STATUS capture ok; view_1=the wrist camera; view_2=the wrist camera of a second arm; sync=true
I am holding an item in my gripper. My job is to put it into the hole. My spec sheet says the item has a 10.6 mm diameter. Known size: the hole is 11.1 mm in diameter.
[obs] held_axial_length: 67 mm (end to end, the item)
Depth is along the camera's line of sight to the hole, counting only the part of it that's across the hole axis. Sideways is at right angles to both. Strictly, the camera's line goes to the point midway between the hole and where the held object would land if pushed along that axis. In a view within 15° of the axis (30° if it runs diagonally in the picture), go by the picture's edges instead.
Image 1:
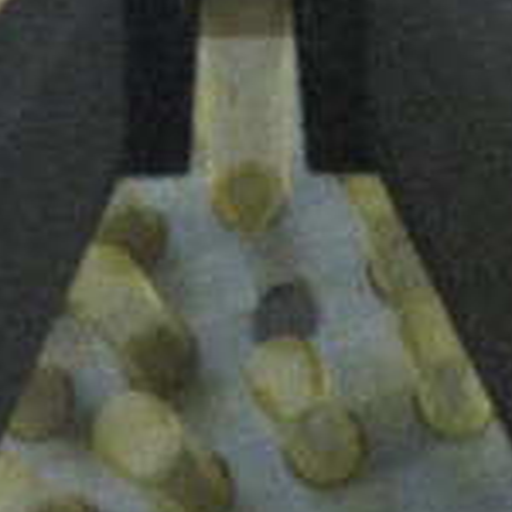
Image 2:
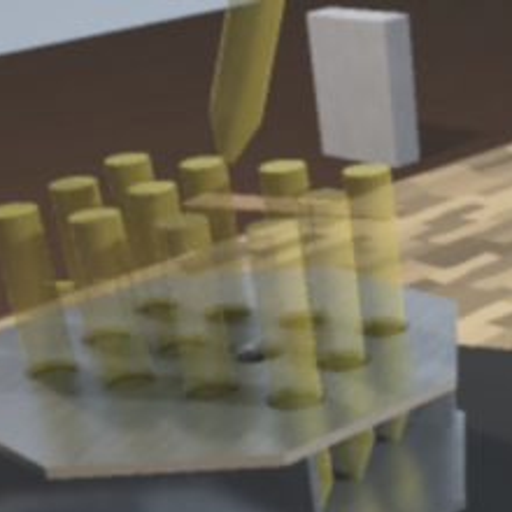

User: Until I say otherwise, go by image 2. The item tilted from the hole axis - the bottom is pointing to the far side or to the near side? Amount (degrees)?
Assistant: Near side, 4°

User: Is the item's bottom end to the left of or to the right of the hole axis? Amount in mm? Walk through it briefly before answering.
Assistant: Bottom at x=226, y=162, hole at x=259, y=351
Gap along the axis ≈ 43.9 mm
Pushed straight in, it lands at x=257, y=358
Its miss has a component of 3.2 px left
Scale that way ≈ 4.33 px/mm
Offset = 3.2 / 4.33 = 0.7 mm
Final answer: Left, 0.7 mm

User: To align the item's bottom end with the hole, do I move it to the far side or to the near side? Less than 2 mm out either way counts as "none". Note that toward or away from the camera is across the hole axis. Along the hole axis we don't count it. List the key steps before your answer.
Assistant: Image 2: bottom at x=226, y=162, hole at x=259, y=351
Image 1: bottom at x=249, y=232, hole at x=284, y=313
Let g be the gap along the axis, d the offset away from image 2's camera, and s the offset to the right in image 2
s ≈ -0.7 mm
In image 2 it looks 39.7 mm out along the axis: 0.94 g + 0.35 d = 39.7
In image 1 it looks 11.5 mm out along the axis: 0.35 g + 0.86 d + 0.36 s = 11.5
Solving: g = 43.8 mm, d = -4.2 mm
Final answer: Far side

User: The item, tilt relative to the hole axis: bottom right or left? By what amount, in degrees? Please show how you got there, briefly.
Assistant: Bottom at x=226, y=162
30 mm back along its center line: x=254, y=10
If it were straight, that would be at x=201, y=6
The difference has a component of 52.1 px right
At about 5.01 px/mm, that's 52.1 / 5.01 = 10.4 mm
Its rear end leans asin(10.4 / 30) = 20° that way, so its bottom points left
Final answer: Left, 20°
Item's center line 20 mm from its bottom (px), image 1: x=247, y=130
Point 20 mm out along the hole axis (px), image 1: x=262, y=270
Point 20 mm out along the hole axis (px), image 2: x=246, y=267
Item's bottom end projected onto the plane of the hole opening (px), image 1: x=300, y=331
